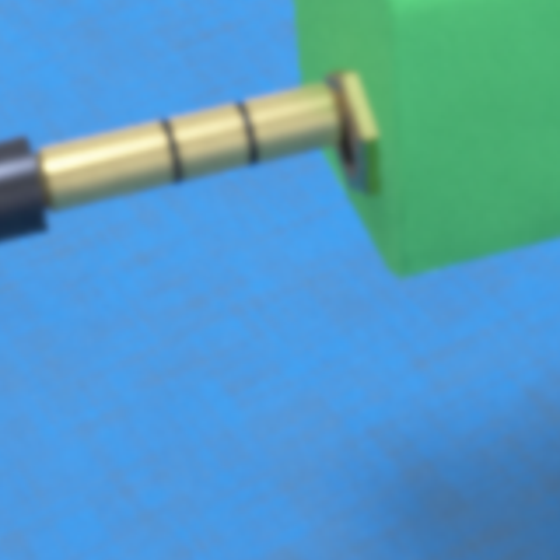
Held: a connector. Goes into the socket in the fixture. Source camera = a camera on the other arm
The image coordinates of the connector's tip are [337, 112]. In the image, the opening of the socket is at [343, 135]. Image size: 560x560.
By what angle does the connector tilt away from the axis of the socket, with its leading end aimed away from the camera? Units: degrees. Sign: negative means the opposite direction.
0
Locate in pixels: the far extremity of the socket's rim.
[335, 136]
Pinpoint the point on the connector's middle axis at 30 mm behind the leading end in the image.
[36, 183]
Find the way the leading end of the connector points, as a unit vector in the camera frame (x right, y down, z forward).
[0.95, -0.21, 0.21]
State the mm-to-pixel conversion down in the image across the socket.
10.2
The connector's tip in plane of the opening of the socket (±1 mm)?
yes
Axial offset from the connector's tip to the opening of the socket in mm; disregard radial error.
0.2 mm
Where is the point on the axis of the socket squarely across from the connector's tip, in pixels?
[341, 135]
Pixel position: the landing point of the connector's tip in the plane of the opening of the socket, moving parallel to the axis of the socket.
[339, 112]
